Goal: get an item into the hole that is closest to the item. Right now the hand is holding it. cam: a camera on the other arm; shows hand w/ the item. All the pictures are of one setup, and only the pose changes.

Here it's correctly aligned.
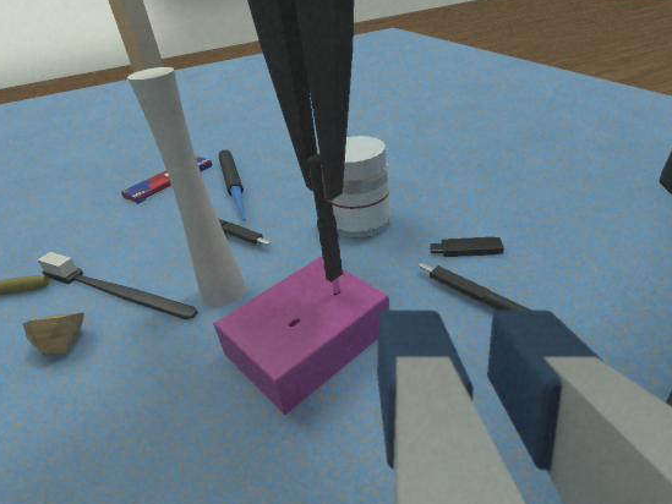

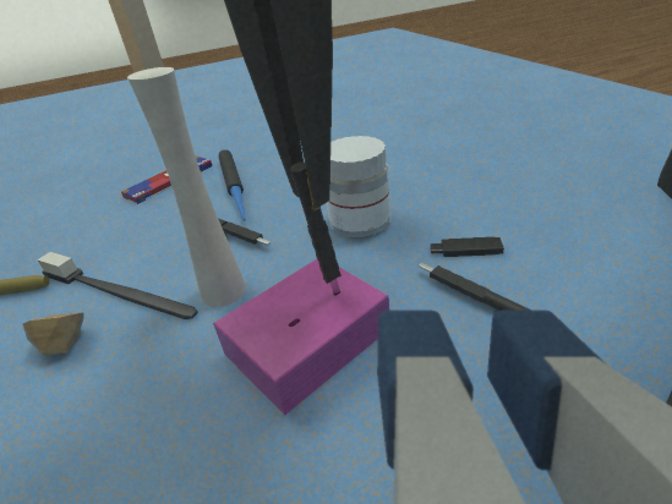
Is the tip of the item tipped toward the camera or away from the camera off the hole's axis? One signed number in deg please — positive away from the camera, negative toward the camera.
4
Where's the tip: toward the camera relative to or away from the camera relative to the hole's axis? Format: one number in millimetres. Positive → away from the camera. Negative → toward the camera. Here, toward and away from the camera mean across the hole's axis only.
0
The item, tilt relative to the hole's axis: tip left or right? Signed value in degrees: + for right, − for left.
6

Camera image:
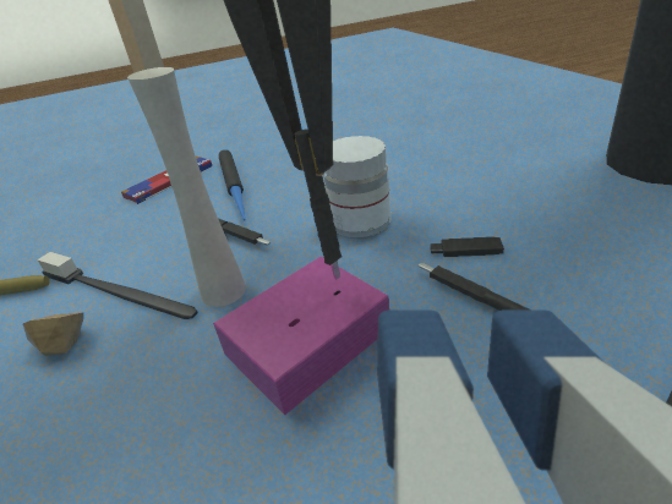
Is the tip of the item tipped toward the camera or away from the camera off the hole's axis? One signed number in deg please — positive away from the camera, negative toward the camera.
-6
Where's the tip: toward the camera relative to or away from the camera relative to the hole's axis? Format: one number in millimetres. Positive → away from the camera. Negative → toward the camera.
-1
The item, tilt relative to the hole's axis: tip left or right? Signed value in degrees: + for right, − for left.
4

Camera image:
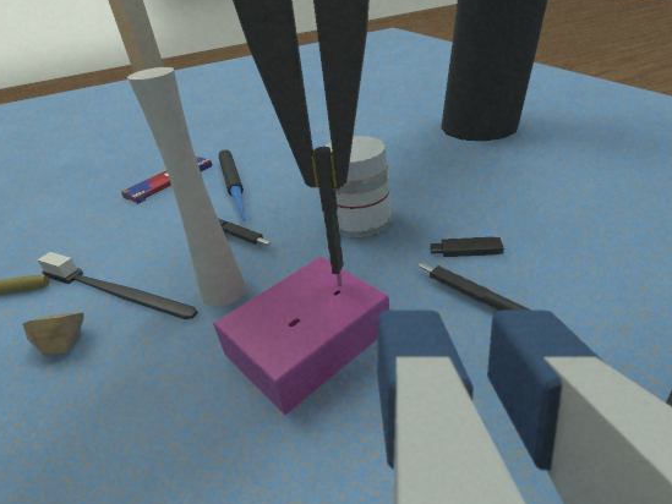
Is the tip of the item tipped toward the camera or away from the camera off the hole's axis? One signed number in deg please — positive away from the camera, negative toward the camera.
-2
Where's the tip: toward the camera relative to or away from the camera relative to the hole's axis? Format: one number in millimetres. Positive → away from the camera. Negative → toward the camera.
5
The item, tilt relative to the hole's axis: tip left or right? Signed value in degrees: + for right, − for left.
0
